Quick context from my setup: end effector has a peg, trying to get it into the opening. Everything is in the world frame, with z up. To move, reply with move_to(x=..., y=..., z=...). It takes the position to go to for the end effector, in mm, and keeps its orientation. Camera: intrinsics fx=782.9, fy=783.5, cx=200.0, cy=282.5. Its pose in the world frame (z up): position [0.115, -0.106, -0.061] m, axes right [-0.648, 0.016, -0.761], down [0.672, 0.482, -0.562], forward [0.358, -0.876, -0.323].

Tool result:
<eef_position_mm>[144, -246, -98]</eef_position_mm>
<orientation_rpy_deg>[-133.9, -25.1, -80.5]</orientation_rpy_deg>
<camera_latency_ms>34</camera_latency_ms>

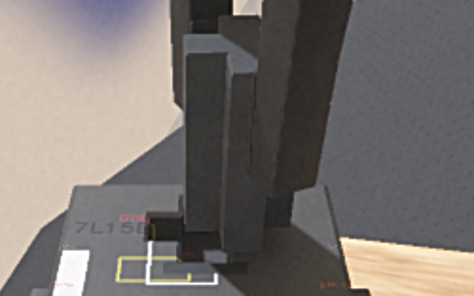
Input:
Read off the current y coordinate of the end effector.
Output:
-246
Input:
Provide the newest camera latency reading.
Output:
34 ms
